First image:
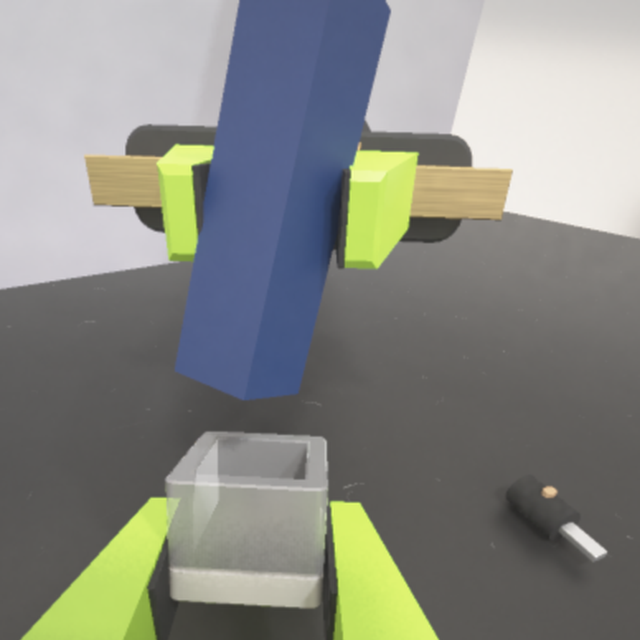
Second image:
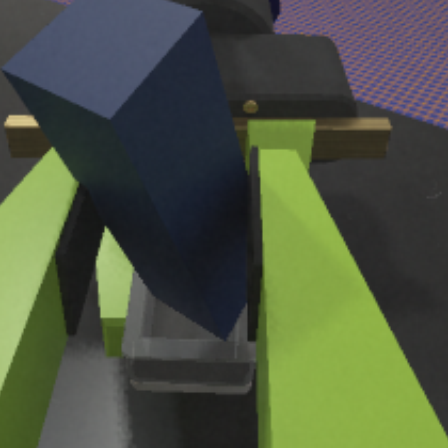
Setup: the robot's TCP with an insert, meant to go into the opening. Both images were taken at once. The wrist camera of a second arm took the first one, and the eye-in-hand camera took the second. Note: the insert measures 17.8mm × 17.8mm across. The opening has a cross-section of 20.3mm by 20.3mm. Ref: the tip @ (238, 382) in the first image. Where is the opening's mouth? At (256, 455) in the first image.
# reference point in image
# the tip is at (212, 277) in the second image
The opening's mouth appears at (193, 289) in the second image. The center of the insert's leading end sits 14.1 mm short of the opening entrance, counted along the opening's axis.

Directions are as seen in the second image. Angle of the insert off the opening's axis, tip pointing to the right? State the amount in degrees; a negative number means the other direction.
11

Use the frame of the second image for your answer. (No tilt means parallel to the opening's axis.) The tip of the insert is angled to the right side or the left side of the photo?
It is angled to the right side.

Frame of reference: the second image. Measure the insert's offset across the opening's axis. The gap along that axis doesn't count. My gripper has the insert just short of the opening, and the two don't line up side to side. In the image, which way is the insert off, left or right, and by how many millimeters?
Right, 4.0 mm

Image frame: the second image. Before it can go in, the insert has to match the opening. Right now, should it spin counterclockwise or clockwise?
counterclockwise

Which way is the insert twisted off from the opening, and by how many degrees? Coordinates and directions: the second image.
Clockwise, 30°

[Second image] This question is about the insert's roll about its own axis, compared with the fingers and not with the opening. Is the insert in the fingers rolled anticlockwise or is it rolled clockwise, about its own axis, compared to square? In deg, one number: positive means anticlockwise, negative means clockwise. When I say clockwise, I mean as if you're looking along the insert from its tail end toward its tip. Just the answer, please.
-30

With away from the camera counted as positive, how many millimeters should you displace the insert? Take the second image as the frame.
3.3 mm
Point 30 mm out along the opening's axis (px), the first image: (259, 302)
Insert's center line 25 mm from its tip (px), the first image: (265, 255)
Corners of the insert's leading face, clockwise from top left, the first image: (174, 371), (234, 369), (298, 393), (243, 400)
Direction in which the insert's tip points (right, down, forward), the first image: [-0.23, 0.95, 0.22]
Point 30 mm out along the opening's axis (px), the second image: (190, 224)
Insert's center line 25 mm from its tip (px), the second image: (184, 218)
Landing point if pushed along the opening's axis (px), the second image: (211, 304)
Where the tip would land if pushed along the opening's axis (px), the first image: (238, 449)

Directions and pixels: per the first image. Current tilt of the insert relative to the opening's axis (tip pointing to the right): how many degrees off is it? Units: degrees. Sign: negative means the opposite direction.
-11
